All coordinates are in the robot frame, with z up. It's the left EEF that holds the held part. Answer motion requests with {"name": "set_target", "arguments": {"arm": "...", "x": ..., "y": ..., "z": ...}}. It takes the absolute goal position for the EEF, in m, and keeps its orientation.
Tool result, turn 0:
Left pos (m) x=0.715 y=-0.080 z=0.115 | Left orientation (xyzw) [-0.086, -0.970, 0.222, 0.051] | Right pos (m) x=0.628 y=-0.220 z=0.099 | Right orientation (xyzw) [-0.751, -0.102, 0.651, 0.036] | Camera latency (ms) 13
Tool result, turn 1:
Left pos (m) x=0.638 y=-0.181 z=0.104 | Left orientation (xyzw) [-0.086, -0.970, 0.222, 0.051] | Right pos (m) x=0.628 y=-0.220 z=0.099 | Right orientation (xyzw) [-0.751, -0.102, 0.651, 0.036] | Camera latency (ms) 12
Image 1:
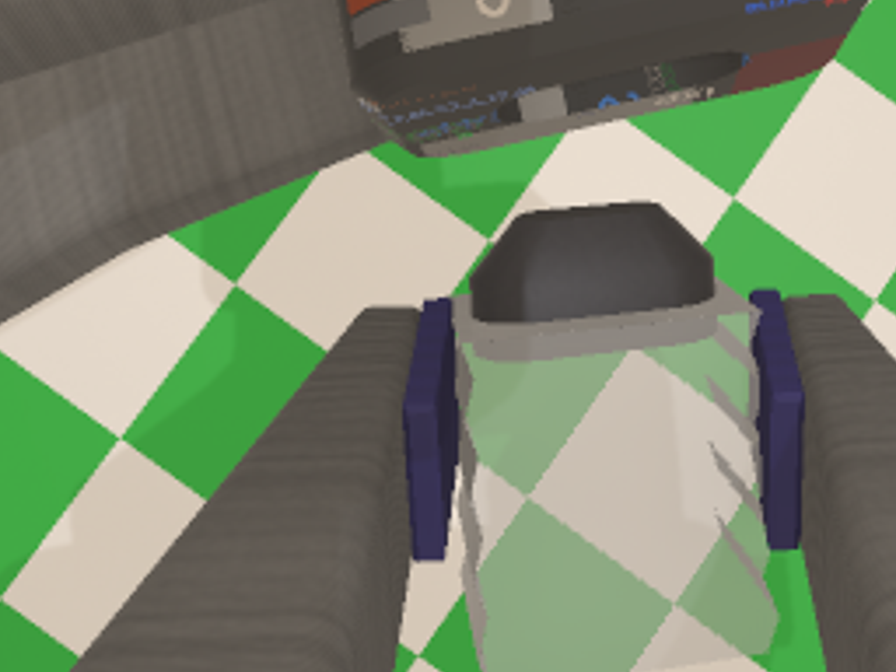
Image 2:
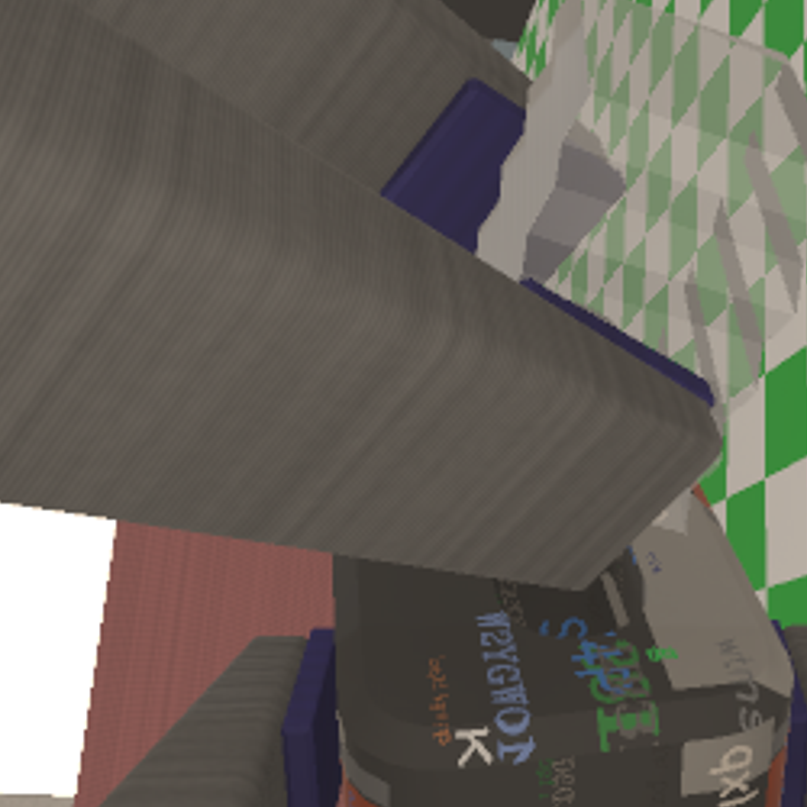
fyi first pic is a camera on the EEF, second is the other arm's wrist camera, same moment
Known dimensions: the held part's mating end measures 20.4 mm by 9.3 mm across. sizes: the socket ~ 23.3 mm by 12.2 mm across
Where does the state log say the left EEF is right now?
x=0.638 y=-0.181 z=0.104
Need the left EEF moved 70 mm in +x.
{"name": "set_target", "arguments": {"arm": "left", "x": 0.708, "y": -0.181, "z": 0.104}}
